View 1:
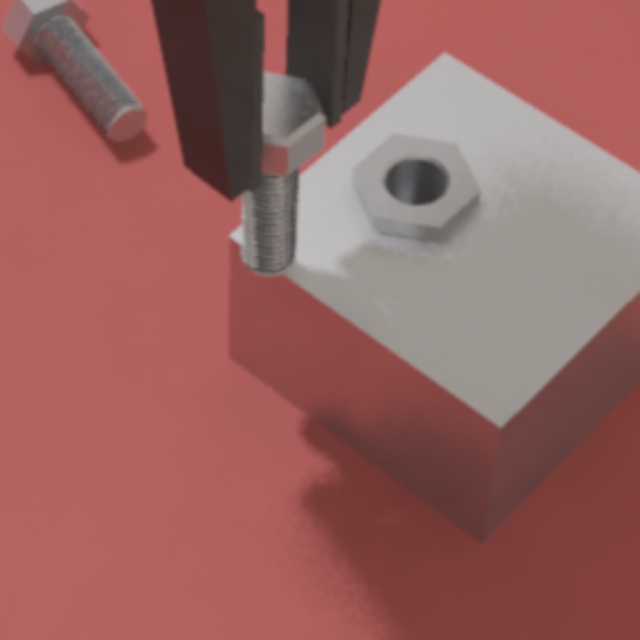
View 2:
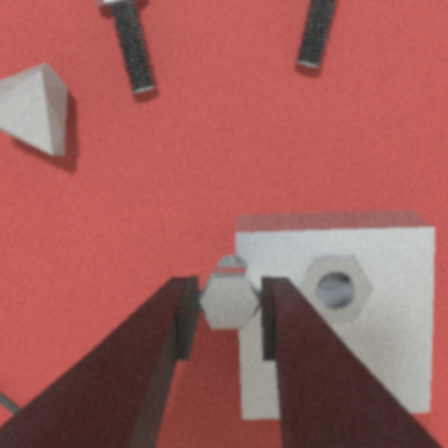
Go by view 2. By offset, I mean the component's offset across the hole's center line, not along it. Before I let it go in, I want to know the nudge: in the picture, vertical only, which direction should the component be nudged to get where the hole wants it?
Down
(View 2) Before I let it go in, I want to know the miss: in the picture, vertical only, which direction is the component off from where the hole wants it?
Up
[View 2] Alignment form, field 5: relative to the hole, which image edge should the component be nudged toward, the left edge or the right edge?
Right edge
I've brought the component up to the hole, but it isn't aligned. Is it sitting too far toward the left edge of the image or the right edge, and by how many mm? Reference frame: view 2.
The left edge, 26 mm
